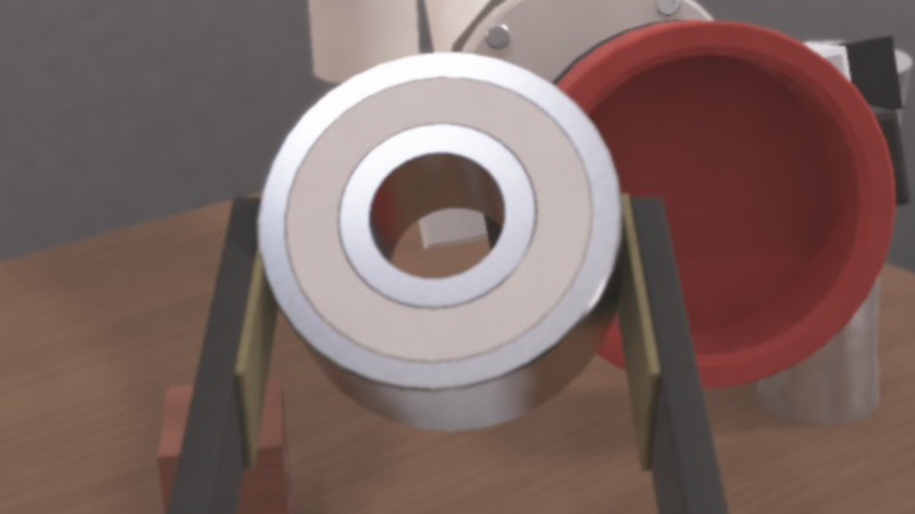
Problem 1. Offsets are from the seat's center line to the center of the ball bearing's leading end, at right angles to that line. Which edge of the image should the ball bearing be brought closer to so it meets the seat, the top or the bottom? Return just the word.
top

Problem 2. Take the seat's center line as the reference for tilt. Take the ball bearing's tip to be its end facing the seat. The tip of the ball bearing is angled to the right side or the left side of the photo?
It is angled to the right side.

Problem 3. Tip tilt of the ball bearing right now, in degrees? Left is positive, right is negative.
-7°

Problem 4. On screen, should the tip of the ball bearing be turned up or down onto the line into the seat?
up

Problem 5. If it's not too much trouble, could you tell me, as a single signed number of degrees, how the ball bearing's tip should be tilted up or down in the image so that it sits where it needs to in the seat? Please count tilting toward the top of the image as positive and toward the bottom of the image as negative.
+30°

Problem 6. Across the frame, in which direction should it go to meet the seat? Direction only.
right

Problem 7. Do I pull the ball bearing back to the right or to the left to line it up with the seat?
right

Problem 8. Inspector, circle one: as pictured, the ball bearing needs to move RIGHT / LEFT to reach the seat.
Right
